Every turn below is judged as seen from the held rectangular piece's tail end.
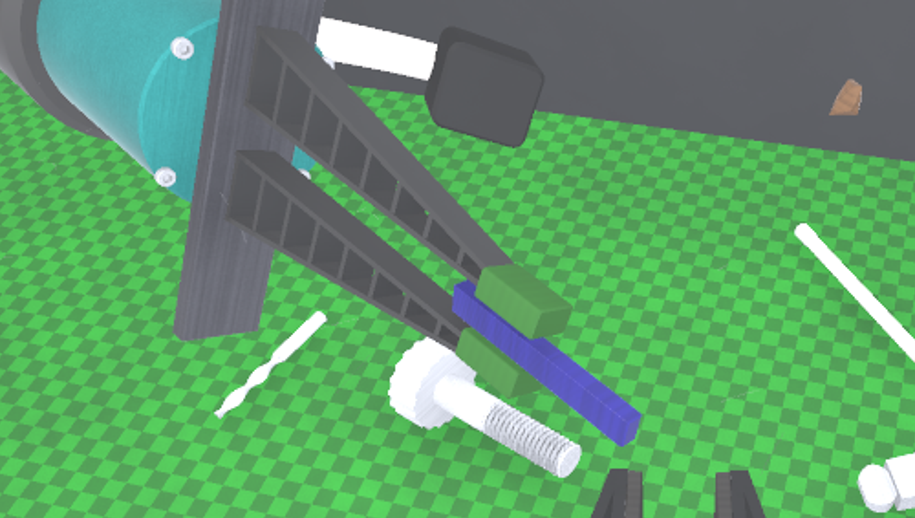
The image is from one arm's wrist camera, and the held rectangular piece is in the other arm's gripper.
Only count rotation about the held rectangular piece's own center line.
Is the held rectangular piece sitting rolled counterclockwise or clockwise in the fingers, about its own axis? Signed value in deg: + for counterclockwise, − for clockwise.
-15
